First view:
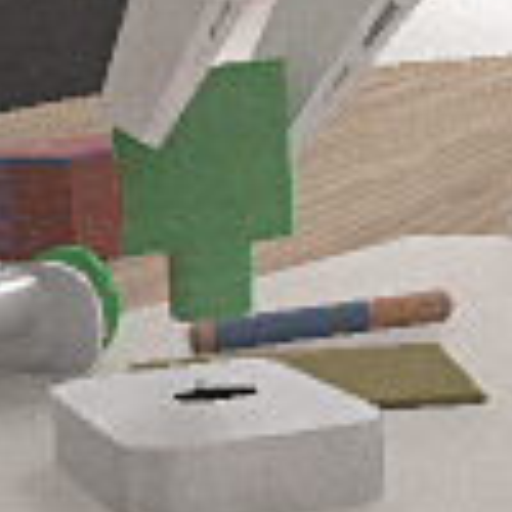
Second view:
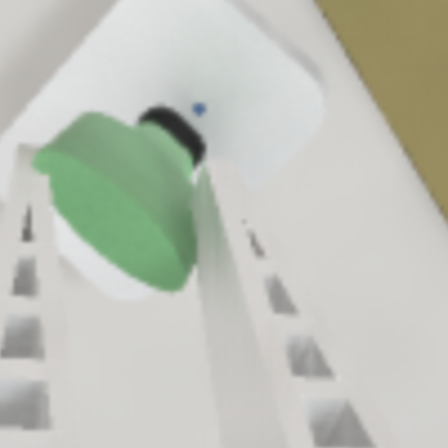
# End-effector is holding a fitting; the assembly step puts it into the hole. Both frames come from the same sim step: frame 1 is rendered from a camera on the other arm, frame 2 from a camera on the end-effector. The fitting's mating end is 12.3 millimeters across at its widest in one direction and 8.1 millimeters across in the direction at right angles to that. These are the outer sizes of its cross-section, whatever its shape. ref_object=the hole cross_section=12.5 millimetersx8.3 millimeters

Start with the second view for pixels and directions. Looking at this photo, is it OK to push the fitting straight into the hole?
Yes. It's lined up and straight, so push it straight in.
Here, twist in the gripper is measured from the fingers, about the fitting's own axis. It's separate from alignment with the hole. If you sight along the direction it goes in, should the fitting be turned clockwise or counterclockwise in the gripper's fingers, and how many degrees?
Counterclockwise, 34 degrees
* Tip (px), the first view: (212, 314)
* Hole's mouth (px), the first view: (216, 393)
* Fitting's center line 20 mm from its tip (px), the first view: (203, 174)
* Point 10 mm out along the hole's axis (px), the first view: (212, 325)
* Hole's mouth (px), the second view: (170, 139)
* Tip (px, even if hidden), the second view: (157, 157)
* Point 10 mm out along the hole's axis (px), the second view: (159, 154)
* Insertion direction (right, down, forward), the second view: [0.32, -0.28, 0.90]
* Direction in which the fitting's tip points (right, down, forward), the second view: [0.32, -0.28, 0.90]
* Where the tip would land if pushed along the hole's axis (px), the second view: (170, 140)
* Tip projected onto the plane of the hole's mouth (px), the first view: (216, 393)
